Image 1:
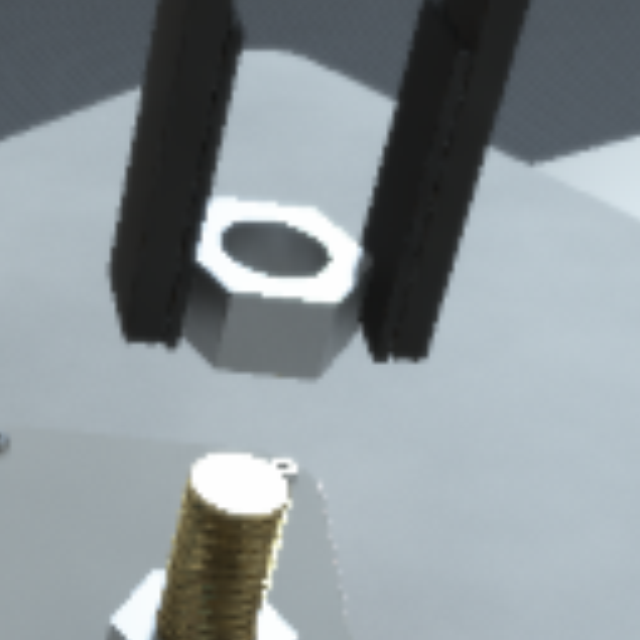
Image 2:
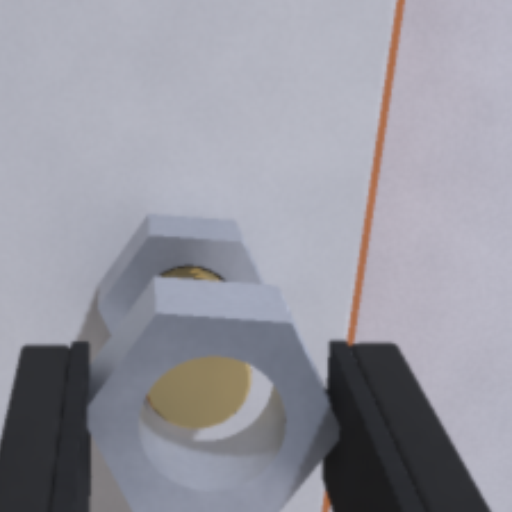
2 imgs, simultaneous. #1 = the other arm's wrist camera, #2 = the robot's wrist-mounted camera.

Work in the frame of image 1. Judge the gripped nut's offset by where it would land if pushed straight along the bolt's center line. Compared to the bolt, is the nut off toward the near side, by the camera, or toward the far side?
Toward the far side, 6 mm.
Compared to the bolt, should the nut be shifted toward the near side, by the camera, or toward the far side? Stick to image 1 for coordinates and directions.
Toward the near side, 6 mm.
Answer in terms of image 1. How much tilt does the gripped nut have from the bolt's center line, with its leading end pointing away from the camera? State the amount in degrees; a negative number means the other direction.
0.0
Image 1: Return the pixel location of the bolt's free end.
(240, 483)
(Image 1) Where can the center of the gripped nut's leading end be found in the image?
(256, 327)
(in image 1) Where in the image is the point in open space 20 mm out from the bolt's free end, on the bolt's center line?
(276, 333)
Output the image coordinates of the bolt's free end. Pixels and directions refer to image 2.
(197, 380)
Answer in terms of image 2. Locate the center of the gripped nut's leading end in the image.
(205, 379)
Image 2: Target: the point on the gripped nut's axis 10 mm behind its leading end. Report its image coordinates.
(212, 424)
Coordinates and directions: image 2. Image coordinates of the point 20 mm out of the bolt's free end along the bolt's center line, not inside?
(208, 464)
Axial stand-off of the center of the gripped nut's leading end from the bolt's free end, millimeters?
16 mm
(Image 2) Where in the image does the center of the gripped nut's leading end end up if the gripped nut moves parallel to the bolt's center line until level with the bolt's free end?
(196, 320)
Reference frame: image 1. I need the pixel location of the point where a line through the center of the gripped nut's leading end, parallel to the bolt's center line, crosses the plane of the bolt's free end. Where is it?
(228, 446)
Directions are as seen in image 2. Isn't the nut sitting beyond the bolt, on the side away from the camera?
No
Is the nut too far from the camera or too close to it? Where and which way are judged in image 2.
Too close to the camera, by 7 mm.
